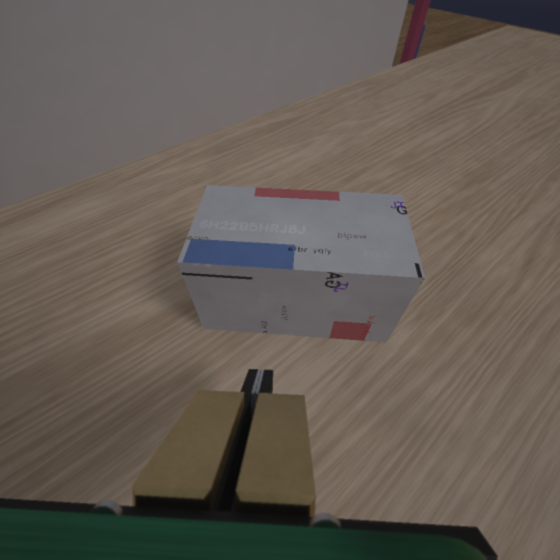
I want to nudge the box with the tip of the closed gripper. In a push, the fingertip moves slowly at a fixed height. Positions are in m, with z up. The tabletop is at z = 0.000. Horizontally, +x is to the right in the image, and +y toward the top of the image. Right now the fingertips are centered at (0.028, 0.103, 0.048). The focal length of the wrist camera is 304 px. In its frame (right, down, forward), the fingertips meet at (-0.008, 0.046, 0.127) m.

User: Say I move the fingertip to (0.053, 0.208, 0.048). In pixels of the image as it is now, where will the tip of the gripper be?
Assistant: (308, 221)

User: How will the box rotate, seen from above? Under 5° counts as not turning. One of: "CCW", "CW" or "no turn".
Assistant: no turn

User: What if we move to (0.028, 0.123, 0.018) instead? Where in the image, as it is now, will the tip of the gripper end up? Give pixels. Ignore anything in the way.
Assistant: (264, 371)

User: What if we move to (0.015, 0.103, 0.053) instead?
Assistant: (227, 385)

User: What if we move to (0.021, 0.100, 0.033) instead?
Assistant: (247, 408)
